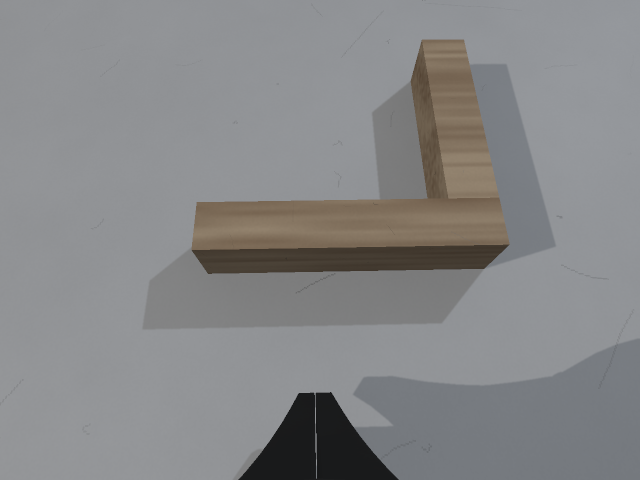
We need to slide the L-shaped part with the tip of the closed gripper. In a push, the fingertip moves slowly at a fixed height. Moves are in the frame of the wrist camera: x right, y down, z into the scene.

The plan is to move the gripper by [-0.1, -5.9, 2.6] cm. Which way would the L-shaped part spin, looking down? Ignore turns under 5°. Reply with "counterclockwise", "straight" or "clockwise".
clockwise

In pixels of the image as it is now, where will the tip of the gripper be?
[313, 186]

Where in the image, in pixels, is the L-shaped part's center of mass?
[393, 189]

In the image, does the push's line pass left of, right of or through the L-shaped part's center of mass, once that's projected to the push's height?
Left of it

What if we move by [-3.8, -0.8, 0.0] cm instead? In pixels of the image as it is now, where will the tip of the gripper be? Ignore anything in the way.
[169, 367]

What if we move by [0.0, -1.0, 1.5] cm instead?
[316, 345]

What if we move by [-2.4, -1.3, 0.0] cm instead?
[225, 347]
